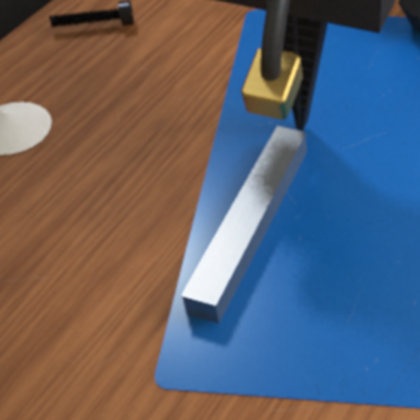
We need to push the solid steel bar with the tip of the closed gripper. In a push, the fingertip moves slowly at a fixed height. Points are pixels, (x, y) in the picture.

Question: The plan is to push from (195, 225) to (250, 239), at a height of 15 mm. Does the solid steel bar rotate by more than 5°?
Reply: Yes

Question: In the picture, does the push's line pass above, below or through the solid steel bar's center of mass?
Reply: Below it

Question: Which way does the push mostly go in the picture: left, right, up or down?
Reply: right
